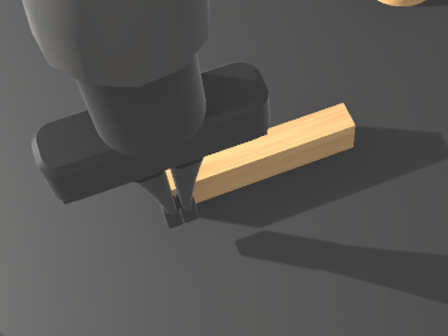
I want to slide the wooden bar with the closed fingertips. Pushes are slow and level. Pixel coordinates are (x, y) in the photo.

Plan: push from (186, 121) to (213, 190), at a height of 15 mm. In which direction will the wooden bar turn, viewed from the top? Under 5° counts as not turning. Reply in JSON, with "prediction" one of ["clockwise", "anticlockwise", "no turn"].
{"prediction": "anticlockwise"}

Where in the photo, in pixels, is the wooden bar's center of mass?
(257, 157)

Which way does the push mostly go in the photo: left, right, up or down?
down
